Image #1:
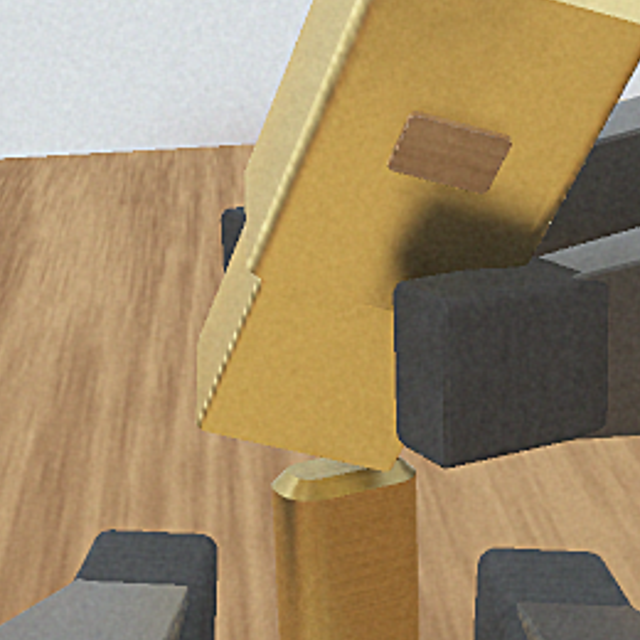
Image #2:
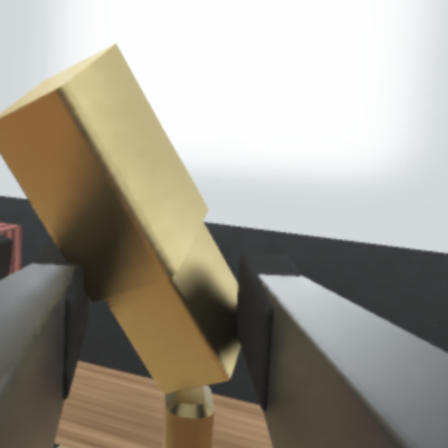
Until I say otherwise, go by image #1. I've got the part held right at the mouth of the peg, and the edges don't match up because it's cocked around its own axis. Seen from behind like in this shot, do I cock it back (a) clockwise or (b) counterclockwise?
b
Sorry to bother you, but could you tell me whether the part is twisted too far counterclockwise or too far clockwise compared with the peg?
Clockwise
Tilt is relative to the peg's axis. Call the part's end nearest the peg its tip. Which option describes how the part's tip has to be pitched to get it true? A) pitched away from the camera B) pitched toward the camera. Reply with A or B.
B
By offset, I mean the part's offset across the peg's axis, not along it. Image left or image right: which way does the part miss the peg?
Image left
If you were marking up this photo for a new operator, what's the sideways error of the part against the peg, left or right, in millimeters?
Left, 5.4 mm
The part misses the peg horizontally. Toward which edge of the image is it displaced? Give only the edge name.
left
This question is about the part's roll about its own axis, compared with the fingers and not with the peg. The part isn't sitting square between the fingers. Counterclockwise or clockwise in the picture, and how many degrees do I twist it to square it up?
Counterclockwise, 20°
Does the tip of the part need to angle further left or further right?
Further right
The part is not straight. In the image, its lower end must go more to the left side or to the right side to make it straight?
right
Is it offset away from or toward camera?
Away
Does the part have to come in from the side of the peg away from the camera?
Yes
